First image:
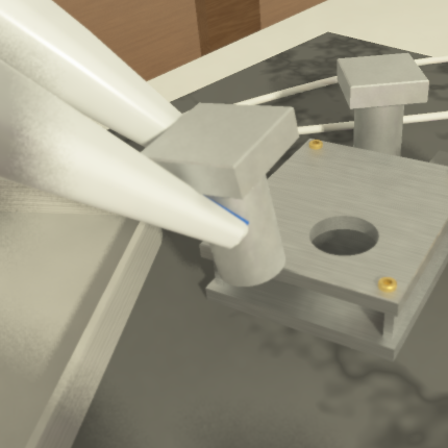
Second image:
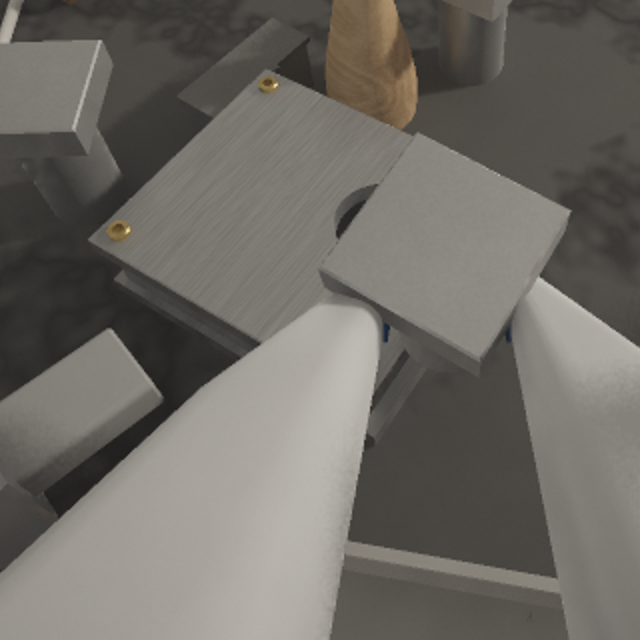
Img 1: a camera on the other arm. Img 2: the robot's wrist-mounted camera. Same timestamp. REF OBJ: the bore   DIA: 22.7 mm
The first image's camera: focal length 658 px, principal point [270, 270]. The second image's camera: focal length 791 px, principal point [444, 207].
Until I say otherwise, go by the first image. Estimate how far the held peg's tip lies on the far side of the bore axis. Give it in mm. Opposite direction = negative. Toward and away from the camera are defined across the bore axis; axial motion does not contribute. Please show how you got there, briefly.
The first image: bottom at [251, 264], bore at [343, 235]
The second image: bottom at [446, 325], bore at [379, 220]
Let g be the gap along the axis, d the offset away from the first image's camera, and s the offset to the right in the first image
s ≈ -29.2 mm
In the first image it looks -9.3 mm out along the axis: 0.82 g + 0.57 d + 0.05 s = -9.3
In the second image it looks 11.9 mm across the axis (right is positive): -0.98 d + 0.19 s = 11.9
Solving: g = 2.8 mm, d = -17.8 mm
Answer: -17.8

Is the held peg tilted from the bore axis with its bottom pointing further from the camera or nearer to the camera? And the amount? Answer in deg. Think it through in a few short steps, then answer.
Bottom at [251, 264]
30 mm back along its center line: [228, 180]
If it were straight, that would be at [244, 178]
The difference has a component of 0.2 px nearer to the camera
At about 1.85 px/mm, that's 0.2 / 1.85 = 0.1 mm
Its top leans asin(0.1 / 30) = 0° that way
Answer: 0 deg

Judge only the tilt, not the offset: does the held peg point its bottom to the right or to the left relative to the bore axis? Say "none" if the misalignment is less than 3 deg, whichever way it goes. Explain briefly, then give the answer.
Bottom at [251, 264]
30 mm back along its center line: [228, 180]
If it were straight, that would be at [244, 178]
The difference has a component of 16.3 px to the left
At about 3.61 px/mm, that's 16.3 / 3.61 = 4.5 mm
Its top leans asin(4.5 / 30) = 9° that way, so its bottom points to the right
Answer: Right

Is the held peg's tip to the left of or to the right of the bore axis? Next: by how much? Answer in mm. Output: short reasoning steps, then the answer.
Bottom at [251, 264], bore at [343, 235]
Gap along the axis ≈ 2.9 mm
Pushed straight in, it lands at [252, 271]
Its miss has a component of 92.4 px to the left
Scale that way ≈ 3.16 px/mm
Offset = 92.4 / 3.16 = 29.2 mm
Answer: 29.2 mm left
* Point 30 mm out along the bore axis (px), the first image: [345, 152]
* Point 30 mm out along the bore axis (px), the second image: [370, 139]
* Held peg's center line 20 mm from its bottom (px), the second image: [446, 292]
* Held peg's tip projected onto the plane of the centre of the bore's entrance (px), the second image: [446, 331]
